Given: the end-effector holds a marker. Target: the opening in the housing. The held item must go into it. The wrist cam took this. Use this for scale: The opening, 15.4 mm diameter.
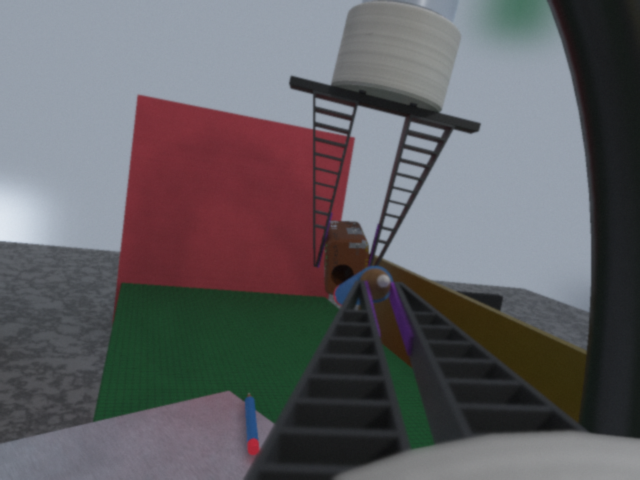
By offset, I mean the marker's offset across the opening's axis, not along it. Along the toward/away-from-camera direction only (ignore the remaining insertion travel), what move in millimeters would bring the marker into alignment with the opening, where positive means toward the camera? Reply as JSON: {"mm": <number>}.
{"mm": 5}
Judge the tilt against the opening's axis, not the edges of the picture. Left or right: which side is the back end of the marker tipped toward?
Right
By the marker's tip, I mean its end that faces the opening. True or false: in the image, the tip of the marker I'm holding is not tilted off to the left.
False
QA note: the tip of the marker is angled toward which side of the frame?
Left
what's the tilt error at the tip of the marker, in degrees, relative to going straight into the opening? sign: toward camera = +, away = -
-20°
